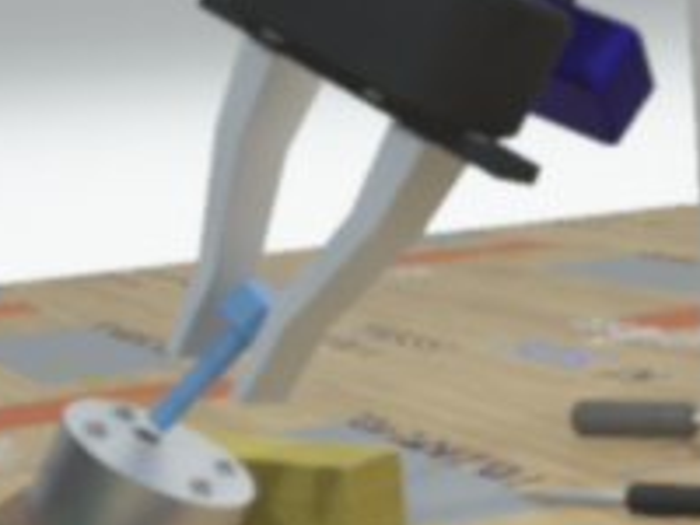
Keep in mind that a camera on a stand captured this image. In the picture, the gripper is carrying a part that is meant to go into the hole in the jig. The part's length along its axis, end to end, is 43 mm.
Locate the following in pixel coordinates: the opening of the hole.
(147, 435)
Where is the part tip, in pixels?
(155, 423)
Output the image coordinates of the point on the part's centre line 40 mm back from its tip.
(263, 312)
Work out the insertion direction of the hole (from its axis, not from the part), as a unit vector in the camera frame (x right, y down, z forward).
[-0.43, 0.89, 0.13]
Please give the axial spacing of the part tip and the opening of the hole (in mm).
4.0 mm
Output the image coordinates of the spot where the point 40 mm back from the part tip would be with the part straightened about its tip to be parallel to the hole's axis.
(220, 286)
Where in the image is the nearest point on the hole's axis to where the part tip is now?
(153, 422)
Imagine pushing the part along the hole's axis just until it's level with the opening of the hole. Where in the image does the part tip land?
(149, 437)
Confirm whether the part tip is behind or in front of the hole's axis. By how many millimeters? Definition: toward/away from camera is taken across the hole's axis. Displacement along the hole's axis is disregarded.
Unclear from this view: somewhere between 7.0 mm in front and 4.0 mm behind. I'd look again from closer, or from another side.
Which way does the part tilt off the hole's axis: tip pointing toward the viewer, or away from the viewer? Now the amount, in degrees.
Toward, 4.7°
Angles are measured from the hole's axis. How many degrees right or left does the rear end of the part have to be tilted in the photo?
18.6° left.
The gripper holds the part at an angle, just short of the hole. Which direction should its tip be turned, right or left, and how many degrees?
Right, 18.6 degrees
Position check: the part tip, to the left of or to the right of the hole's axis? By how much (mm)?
Right, 0.7 mm
